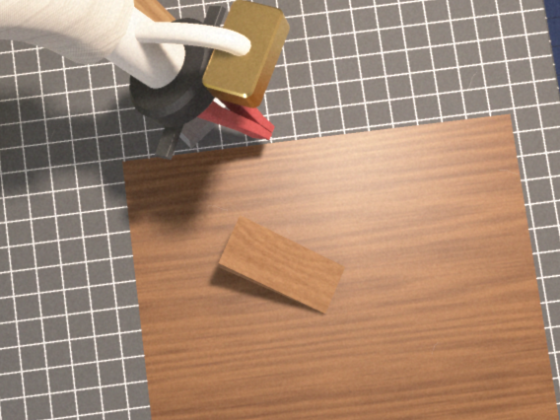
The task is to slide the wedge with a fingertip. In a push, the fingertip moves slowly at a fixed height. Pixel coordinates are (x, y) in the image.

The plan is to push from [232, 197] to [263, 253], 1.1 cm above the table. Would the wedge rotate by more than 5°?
Yes.
